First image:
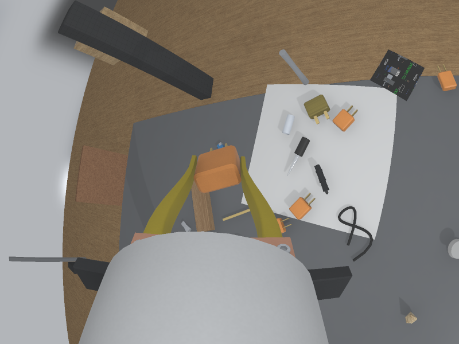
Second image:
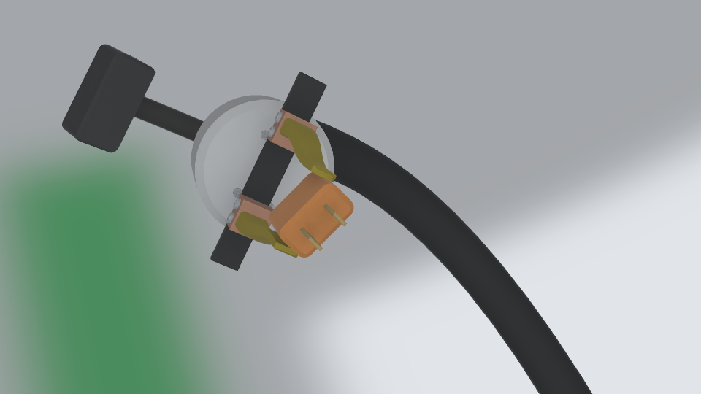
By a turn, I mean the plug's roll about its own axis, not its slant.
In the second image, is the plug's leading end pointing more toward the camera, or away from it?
toward

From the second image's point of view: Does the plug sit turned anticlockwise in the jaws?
no

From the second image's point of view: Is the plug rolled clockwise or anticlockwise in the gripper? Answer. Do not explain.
clockwise
